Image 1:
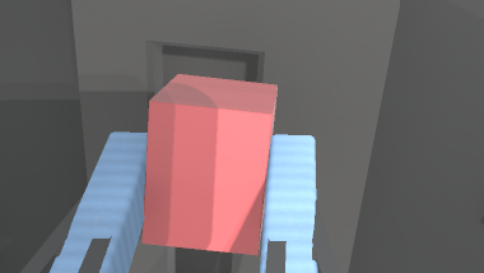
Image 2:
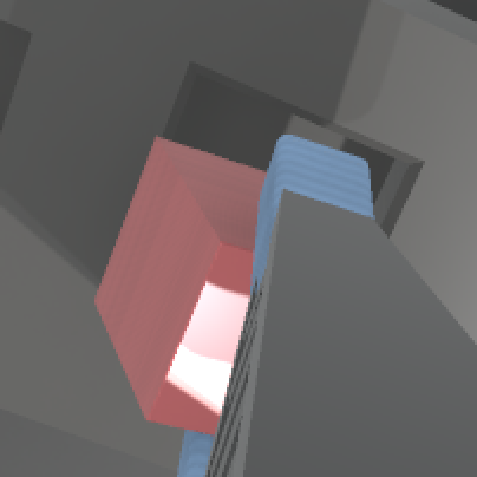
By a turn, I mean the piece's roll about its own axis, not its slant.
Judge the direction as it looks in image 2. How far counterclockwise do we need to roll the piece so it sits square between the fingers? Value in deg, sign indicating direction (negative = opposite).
5.5
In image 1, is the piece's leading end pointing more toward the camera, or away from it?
Away
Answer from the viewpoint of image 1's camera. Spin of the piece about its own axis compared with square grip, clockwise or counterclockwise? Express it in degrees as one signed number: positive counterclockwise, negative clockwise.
-5.5
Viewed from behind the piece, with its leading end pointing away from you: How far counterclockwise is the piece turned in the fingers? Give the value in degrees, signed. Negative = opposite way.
-5.5
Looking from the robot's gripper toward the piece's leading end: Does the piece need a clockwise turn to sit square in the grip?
No
